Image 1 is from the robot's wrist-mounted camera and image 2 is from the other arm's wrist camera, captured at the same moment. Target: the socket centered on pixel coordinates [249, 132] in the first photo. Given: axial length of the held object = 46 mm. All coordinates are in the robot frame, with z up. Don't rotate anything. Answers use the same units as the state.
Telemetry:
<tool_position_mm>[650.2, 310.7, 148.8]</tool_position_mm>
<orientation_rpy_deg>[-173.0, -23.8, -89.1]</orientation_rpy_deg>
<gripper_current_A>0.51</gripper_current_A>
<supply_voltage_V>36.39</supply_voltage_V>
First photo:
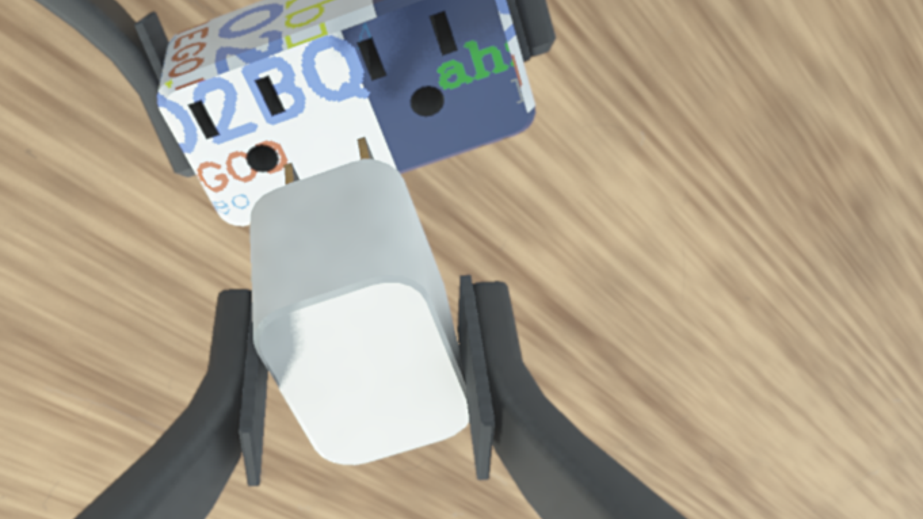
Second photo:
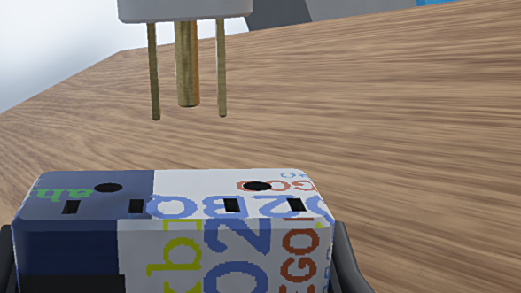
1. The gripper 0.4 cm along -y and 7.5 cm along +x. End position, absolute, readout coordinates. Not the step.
[725.2, 306.7, 148.8]
